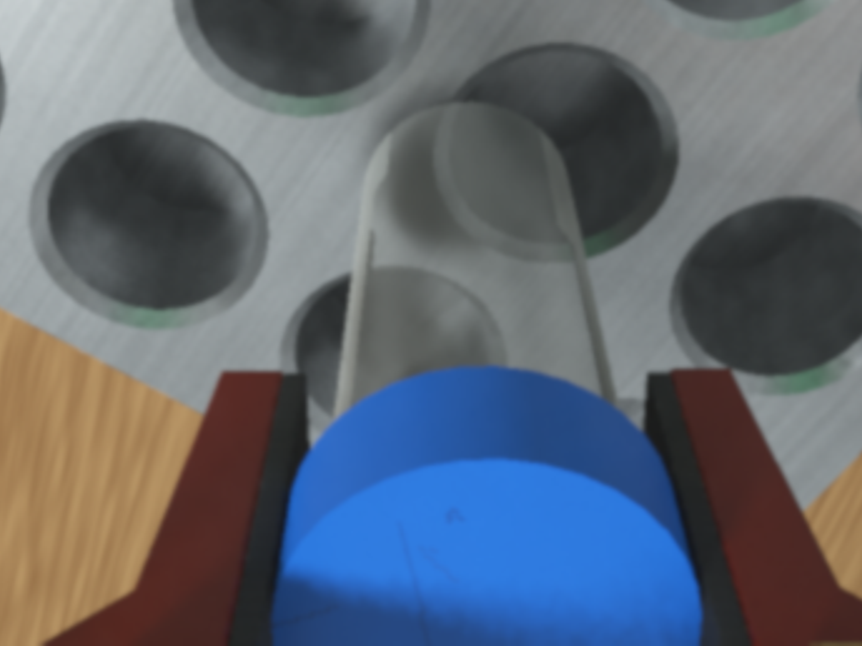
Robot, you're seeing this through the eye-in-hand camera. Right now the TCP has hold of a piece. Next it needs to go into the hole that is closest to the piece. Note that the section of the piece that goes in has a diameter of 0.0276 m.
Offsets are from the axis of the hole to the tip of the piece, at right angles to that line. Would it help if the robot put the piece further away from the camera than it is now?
No

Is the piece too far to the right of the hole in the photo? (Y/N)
N

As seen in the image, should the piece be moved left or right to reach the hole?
Right

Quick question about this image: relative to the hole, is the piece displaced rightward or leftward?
It's displaced leftward.
